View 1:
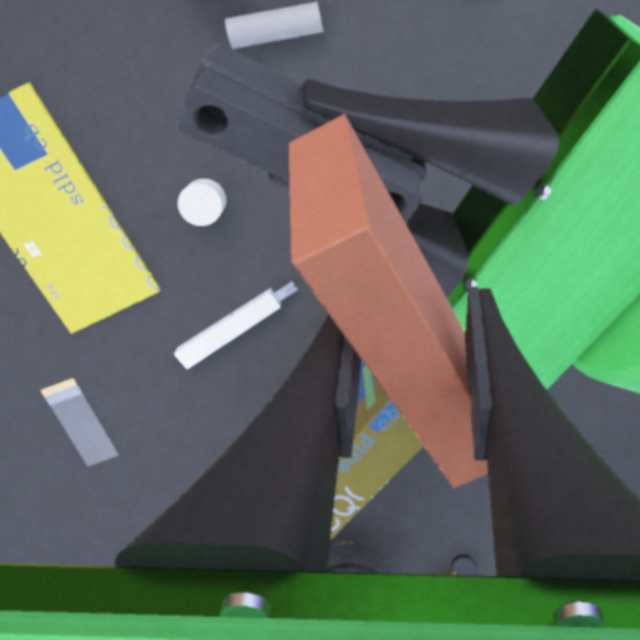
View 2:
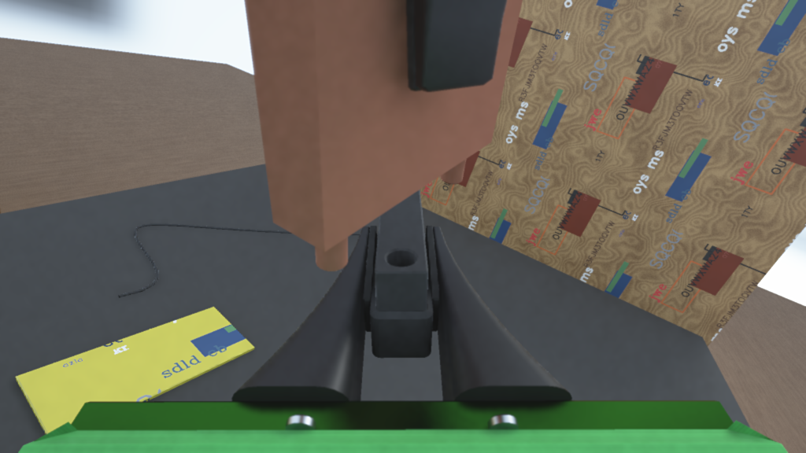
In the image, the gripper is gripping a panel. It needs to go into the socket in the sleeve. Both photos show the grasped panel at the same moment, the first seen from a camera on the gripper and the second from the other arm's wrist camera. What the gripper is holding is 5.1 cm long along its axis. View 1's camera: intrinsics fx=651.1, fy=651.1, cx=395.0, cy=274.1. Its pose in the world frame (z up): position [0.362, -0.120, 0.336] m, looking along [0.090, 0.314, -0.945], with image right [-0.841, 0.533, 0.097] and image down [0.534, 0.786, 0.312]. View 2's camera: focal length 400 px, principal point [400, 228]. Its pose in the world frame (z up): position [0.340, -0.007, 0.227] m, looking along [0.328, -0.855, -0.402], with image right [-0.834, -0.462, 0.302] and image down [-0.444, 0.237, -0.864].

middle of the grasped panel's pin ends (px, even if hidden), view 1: [379, 221]
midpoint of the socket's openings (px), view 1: [304, 165]
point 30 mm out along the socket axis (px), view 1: [290, 236]
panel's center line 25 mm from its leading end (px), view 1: [395, 285]
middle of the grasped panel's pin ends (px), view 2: [401, 214]
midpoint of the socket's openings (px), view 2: [401, 212]
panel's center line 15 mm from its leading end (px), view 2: [407, 153]
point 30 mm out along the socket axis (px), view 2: [400, 102]
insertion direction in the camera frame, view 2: [0.00, 0.87, 0.49]
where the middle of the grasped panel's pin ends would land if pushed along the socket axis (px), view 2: [401, 250]
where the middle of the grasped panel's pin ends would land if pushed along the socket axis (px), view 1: [379, 200]
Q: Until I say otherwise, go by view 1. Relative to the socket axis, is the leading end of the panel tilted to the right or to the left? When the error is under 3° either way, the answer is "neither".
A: left
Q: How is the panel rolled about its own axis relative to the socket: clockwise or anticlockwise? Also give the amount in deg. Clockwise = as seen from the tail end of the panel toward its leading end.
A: 35.7° clockwise
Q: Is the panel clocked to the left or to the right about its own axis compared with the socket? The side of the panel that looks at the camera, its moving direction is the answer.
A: right
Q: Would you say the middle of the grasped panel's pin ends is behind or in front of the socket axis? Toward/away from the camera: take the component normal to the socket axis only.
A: behind
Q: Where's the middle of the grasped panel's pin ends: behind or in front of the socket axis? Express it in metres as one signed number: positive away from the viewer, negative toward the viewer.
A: 0.0070
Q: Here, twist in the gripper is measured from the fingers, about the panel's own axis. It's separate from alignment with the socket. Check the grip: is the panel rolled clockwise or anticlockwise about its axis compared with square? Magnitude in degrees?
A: 24.9° anticlockwise
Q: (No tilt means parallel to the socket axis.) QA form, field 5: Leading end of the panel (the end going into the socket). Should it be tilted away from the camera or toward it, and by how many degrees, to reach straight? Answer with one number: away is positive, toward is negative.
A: -2.2°
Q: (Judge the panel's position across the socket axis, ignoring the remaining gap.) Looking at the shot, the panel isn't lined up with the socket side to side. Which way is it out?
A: Right
